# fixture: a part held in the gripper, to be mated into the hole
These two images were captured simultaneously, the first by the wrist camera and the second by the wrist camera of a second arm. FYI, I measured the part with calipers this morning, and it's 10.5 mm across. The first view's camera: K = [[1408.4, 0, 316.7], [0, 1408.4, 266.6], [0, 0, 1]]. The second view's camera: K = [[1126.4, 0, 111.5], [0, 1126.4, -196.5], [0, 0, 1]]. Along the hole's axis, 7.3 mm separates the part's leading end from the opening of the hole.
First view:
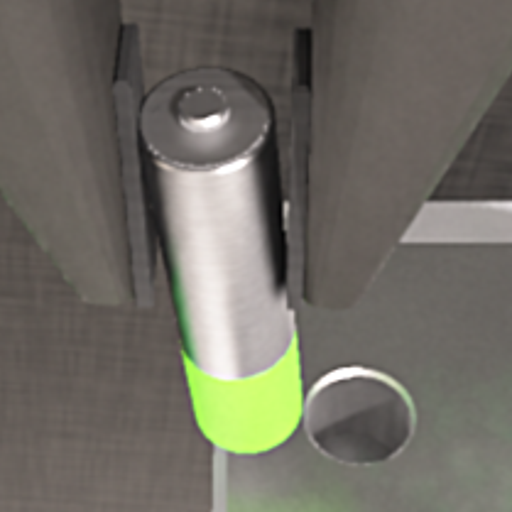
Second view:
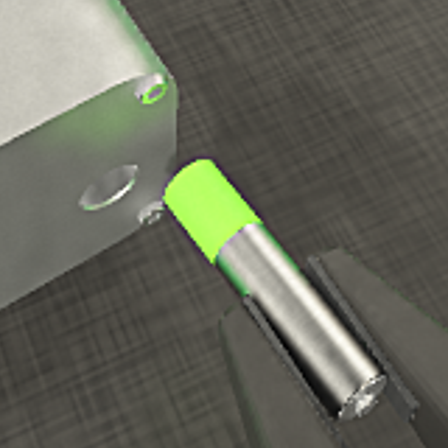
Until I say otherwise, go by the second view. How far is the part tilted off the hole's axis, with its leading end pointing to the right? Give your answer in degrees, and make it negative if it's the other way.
-4.9

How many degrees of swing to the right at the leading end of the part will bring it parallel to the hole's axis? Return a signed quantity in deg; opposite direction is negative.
4.9

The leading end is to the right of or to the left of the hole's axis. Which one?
right

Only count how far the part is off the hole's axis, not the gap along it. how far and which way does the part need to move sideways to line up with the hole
12.1 mm left

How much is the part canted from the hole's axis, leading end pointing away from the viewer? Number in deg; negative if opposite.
2.9

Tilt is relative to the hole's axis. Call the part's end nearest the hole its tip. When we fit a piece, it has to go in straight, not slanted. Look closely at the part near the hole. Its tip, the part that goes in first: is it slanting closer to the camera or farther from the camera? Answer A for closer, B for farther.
B

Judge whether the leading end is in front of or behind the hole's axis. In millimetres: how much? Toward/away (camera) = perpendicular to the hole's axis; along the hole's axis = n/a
0.7 mm in front

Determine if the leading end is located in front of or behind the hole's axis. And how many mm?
0.7 mm in front
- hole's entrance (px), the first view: (359, 415)
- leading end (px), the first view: (249, 406)
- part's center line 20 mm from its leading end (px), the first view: (231, 295)
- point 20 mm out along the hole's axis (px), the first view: (371, 300)
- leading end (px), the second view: (187, 180)
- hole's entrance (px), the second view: (109, 187)
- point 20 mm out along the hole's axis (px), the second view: (169, 286)
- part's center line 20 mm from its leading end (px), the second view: (260, 272)
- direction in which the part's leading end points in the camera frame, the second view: [-0.55, -0.53, 0.64]
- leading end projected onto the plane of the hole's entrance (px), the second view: (165, 147)
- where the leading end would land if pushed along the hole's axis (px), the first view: (249, 445)

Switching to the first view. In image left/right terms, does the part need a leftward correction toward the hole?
No
